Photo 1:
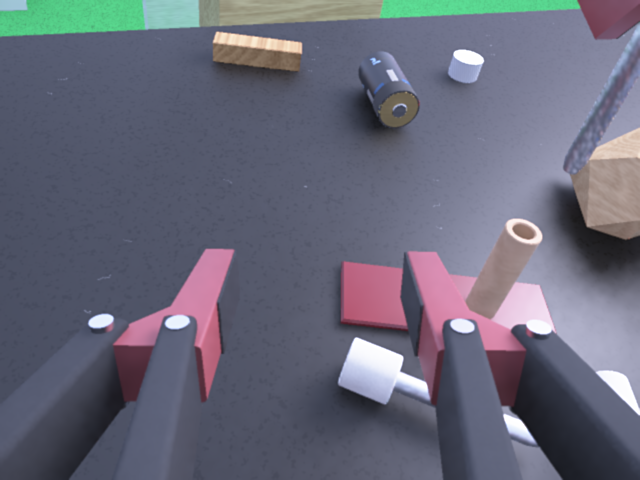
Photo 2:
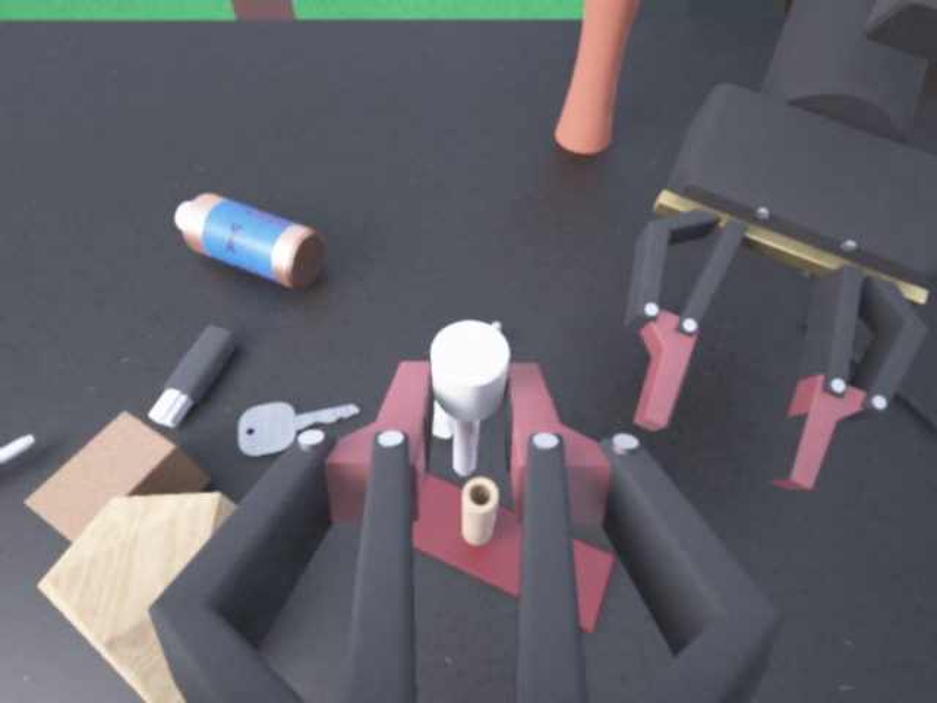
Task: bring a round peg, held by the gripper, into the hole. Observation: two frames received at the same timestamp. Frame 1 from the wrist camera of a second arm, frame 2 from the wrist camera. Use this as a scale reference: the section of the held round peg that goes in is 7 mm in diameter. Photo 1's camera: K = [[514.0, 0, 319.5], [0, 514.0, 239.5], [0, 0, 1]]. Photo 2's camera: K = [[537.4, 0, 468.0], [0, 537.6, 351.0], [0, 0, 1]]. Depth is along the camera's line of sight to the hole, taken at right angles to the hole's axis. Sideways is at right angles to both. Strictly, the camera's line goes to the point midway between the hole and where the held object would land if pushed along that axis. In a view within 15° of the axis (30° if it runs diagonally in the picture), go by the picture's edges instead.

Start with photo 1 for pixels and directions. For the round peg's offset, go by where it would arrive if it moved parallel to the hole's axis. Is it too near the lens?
No
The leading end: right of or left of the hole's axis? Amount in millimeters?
Right, 3.0 mm
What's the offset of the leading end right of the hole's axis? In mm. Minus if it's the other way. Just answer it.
3.0
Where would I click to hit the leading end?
(570,170)
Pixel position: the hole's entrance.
(524,230)
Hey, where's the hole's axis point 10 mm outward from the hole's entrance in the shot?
(535,210)
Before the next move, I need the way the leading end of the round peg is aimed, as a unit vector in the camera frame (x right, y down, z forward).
[-0.12, 0.70, 0.70]
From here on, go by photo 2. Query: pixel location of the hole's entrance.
(480,494)
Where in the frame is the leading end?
(464,469)
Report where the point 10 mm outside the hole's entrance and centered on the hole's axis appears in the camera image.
(481,484)
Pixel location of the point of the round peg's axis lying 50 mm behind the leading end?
(468,395)
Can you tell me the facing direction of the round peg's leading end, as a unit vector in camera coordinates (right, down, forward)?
[-0.03, 0.56, 0.83]
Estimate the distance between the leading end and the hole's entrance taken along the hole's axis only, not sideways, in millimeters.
26.2 mm
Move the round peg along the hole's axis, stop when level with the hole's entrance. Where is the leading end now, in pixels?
(463,495)
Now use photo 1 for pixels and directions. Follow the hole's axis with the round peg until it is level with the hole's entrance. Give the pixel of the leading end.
(536,226)
